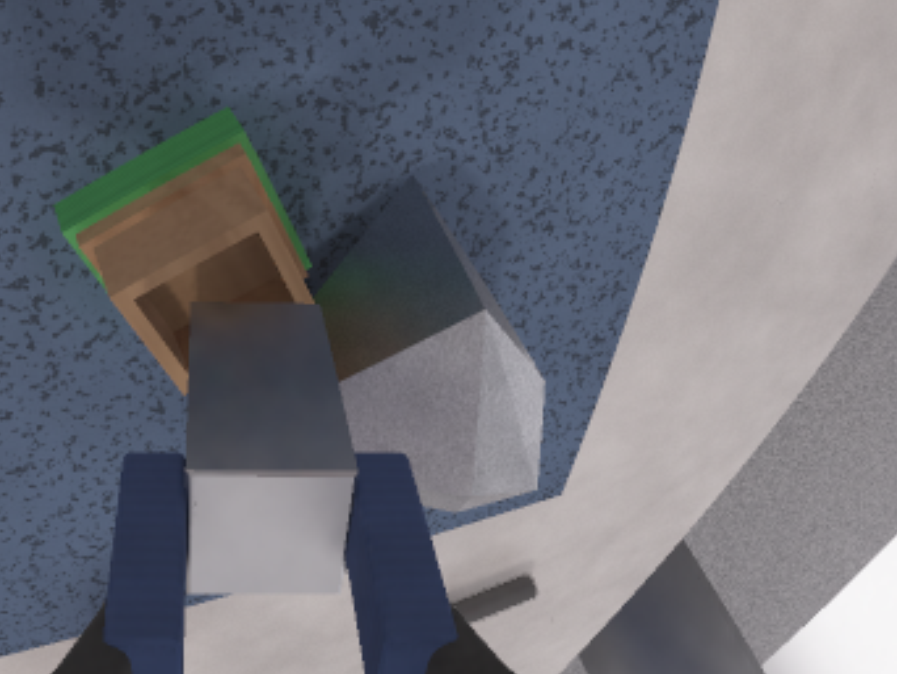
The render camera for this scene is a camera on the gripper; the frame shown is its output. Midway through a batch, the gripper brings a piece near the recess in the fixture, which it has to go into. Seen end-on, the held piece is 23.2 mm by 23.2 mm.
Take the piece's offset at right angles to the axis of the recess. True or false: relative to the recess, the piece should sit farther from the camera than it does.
False
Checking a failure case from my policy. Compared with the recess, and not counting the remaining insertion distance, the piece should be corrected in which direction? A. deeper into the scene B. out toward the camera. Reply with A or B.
B
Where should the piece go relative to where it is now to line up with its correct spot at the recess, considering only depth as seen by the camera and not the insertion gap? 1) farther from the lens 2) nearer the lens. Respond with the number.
2
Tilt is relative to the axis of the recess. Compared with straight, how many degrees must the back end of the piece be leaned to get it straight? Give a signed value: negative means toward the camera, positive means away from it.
+18.4°
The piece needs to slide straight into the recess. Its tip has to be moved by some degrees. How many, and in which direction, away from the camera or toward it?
18.4 degrees, toward the camera.
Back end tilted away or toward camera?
toward
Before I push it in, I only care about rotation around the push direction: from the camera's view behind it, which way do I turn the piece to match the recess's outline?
Counterclockwise
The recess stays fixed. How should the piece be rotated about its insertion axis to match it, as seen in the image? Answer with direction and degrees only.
counterclockwise 27.1 degrees
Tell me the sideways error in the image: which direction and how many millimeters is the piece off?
Right, 1.4 mm
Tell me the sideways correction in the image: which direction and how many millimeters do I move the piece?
Left, 1.4 mm
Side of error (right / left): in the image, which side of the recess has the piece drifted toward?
Right
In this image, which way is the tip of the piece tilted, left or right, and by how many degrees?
Right, 10.0 degrees
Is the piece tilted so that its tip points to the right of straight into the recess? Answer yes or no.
yes
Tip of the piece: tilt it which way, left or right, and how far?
10.0° to the left
